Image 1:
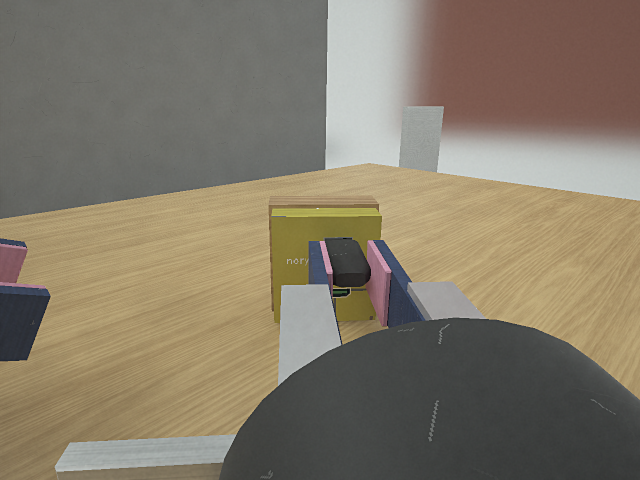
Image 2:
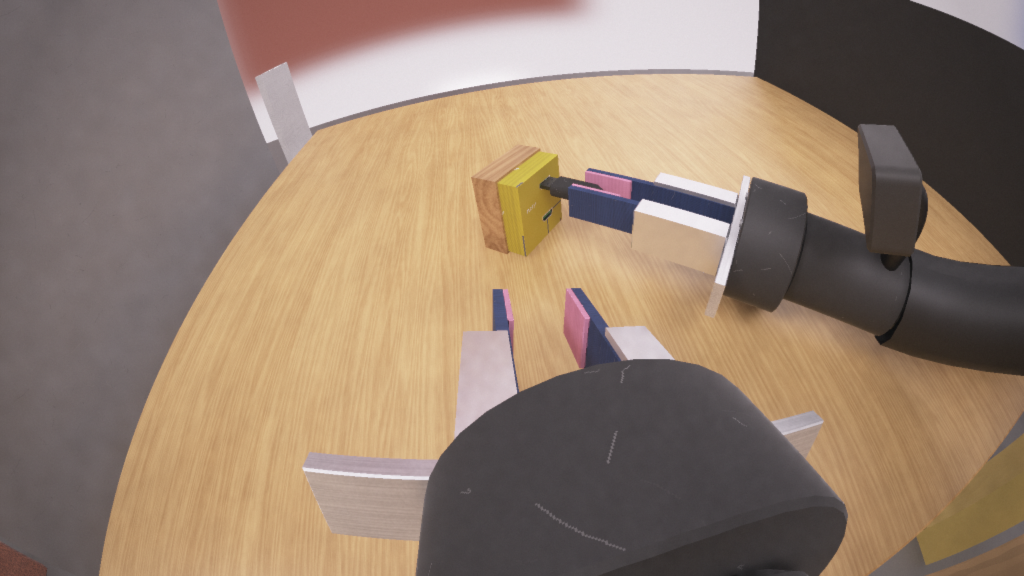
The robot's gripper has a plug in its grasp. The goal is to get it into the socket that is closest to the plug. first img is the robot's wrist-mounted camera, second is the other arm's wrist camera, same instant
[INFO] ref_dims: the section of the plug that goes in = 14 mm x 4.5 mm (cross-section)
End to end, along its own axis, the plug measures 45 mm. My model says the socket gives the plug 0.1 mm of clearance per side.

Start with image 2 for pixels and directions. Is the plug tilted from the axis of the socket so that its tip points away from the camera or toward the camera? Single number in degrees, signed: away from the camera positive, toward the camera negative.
0
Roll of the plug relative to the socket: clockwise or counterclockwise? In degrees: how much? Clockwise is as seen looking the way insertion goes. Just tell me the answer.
0 degrees
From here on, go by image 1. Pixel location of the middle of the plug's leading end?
[338, 242]
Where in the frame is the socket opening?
[338, 242]
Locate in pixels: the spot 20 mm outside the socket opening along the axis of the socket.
[343, 256]
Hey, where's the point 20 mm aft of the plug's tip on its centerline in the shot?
[343, 257]
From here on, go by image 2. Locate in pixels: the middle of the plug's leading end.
[545, 183]
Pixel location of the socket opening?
[544, 183]
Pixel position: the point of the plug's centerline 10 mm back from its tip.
[556, 185]
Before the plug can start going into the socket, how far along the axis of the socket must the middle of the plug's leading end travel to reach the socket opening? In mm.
0.2 mm
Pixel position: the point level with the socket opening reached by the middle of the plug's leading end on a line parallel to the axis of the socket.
[544, 183]
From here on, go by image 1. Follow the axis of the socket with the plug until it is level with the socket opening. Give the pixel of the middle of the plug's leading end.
[338, 242]
